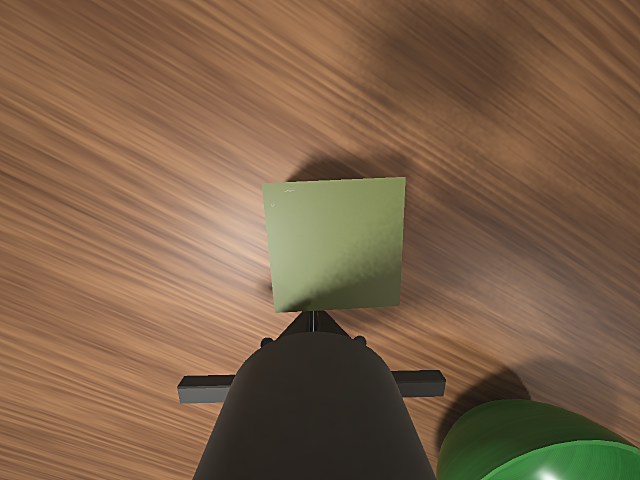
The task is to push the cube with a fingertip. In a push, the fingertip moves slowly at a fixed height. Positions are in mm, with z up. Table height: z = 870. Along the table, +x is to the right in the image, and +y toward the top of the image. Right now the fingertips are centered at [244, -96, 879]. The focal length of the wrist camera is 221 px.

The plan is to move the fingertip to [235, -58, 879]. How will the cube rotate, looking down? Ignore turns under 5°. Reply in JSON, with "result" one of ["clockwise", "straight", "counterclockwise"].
{"result": "clockwise"}

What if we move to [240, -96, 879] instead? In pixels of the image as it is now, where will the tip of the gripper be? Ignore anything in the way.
[307, 311]

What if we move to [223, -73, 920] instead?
[264, 314]
